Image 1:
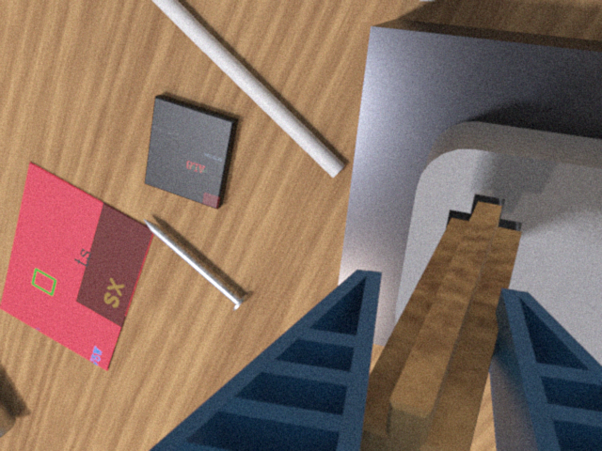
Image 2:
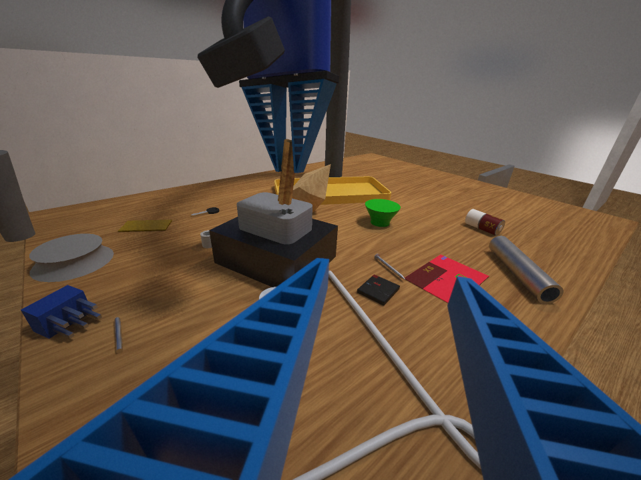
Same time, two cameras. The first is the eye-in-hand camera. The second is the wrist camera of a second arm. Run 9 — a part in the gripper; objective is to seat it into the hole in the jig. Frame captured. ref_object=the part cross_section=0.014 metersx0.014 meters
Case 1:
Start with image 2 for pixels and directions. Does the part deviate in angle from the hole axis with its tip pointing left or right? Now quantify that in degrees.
left, 8°
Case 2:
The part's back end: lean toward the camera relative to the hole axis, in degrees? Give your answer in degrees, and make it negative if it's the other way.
1
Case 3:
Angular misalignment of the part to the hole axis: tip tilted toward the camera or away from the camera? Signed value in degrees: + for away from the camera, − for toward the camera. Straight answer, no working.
1
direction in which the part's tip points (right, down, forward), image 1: [0.41, -0.38, 0.83]
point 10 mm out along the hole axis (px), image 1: (481, 246)
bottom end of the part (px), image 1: (484, 233)
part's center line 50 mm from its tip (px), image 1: (430, 379)
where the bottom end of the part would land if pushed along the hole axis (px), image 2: (284, 212)
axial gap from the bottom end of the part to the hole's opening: 11 mm
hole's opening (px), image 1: (482, 229)
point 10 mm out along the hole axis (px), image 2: (286, 203)
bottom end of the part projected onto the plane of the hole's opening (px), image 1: (485, 215)
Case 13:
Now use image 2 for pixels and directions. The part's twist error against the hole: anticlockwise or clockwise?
The twist error is anticlockwise.
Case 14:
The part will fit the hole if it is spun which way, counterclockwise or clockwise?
clockwise
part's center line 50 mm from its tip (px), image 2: (290, 155)
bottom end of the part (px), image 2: (284, 202)
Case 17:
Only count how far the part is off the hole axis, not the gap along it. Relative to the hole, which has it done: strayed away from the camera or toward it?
toward
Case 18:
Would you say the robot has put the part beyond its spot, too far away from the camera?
No
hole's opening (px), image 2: (286, 211)
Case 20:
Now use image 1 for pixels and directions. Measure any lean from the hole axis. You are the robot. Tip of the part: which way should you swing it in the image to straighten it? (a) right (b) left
b
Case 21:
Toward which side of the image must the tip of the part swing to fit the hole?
Left
